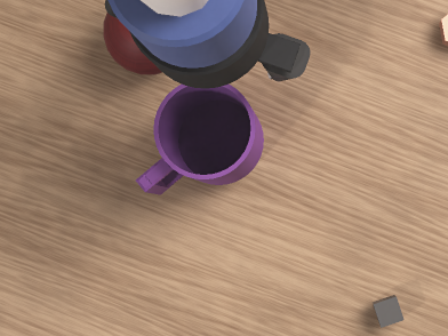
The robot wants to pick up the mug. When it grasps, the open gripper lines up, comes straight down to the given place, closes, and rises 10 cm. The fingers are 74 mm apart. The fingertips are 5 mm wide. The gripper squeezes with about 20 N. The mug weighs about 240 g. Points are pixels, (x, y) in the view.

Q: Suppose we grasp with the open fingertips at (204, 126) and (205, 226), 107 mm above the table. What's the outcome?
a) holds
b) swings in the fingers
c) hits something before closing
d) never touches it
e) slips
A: d
